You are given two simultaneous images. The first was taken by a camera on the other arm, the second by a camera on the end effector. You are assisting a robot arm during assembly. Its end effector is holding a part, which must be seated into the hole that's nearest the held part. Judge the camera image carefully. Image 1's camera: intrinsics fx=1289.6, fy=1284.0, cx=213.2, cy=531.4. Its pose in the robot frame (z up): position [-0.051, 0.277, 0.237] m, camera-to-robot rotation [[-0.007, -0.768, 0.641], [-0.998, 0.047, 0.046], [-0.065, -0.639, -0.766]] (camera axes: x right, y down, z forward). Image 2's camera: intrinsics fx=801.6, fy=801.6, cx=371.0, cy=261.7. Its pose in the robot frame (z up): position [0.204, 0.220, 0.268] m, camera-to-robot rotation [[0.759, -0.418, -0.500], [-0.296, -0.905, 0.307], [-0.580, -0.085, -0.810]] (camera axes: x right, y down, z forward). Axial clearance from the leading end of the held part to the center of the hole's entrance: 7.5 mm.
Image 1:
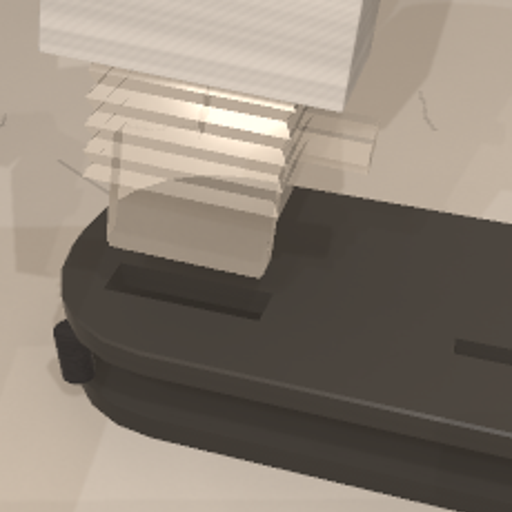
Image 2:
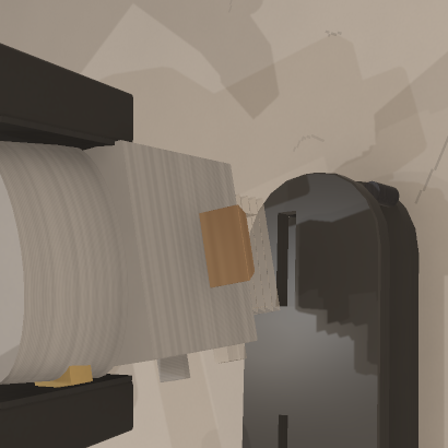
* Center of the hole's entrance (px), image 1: (187, 291)
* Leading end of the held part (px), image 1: (187, 255)
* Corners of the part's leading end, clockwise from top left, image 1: (118, 233), (265, 265), (259, 278), (109, 245)
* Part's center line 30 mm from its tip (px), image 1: (213, 28)
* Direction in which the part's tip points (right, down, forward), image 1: [-0.12, 0.77, 0.62]
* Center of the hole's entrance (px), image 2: (286, 258)
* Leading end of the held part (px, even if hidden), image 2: (260, 261)
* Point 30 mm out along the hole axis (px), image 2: (192, 246)
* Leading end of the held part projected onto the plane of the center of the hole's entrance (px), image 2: (281, 264)
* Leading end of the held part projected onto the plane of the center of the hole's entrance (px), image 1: (192, 298)
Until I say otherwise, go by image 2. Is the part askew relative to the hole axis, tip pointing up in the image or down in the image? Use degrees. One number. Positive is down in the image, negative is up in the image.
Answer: -3
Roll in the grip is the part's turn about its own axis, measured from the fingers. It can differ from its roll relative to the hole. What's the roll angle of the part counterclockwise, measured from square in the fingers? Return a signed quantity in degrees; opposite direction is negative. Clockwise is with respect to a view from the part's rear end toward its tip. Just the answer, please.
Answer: 10
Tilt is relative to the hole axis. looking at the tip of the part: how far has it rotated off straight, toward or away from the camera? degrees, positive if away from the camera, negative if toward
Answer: +15°
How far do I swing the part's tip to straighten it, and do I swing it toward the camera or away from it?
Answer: 15°, toward the camera
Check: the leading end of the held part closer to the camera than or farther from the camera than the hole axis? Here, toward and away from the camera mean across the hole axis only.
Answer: Farther
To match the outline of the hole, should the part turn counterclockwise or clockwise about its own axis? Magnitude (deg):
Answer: Clockwise, 8°
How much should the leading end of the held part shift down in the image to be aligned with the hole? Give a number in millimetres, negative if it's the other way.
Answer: -1.4
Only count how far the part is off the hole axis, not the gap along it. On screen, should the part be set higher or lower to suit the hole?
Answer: higher
